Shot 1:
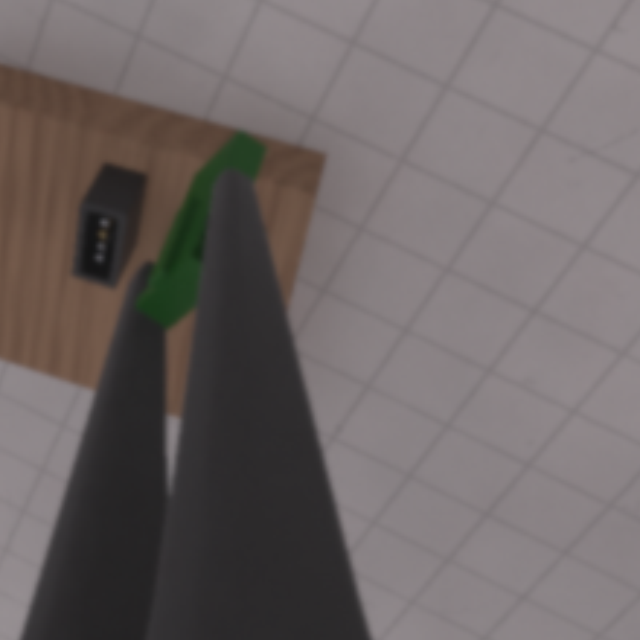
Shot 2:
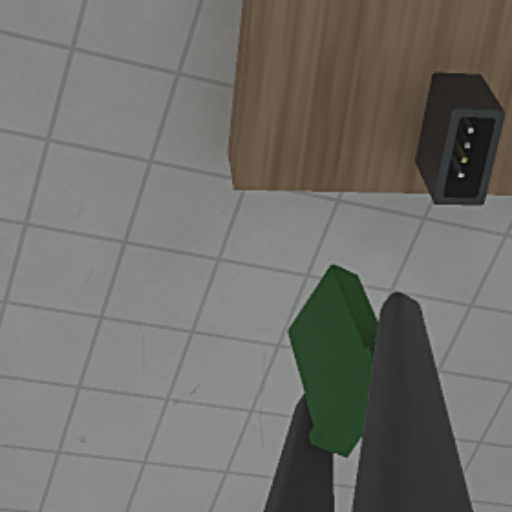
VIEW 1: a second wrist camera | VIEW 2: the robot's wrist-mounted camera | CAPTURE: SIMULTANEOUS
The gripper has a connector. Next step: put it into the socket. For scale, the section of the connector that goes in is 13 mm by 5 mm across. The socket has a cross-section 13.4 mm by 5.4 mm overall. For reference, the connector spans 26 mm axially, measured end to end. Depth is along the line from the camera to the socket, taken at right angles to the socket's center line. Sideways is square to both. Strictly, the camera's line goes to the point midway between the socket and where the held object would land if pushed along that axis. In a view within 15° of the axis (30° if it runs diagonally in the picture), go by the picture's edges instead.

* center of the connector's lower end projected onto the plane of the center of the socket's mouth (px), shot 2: (320, 296)
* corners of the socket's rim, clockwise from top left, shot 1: (86, 209), (118, 218), (109, 282), (78, 272)
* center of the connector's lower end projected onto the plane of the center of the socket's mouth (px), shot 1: (233, 154)
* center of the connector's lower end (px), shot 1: (230, 160)
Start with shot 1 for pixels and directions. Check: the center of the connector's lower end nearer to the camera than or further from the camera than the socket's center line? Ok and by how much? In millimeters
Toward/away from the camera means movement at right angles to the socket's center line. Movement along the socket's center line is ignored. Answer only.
28.1 mm nearer
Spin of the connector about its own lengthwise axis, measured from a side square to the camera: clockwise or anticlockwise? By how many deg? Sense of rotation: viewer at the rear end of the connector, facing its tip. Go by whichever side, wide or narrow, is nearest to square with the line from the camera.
18° clockwise
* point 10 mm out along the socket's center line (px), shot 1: (76, 287)
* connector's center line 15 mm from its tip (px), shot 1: (202, 234)
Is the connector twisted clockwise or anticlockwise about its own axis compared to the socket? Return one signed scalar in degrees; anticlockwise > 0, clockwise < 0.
-26
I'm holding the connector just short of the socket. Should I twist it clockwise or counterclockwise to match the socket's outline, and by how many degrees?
Counterclockwise, 26 degrees.
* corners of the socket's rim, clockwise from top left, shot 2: (459, 116), (496, 118), (477, 198), (442, 197)
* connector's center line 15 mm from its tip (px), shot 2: (342, 359)
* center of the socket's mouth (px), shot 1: (98, 246)
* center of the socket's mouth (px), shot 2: (468, 158)
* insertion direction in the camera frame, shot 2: [-0.17, -0.49, 0.85]
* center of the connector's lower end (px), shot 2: (322, 303)
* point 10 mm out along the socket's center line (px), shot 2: (489, 196)
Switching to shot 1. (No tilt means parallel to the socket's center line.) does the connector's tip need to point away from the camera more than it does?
yes
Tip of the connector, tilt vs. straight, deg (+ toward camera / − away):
8°
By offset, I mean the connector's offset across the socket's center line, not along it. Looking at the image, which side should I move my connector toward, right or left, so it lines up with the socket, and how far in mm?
Left, 12.5 mm
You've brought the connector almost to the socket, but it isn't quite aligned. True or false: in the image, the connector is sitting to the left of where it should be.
False
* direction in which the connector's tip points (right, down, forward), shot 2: [-0.20, -0.36, 0.91]
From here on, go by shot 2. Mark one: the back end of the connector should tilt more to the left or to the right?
left
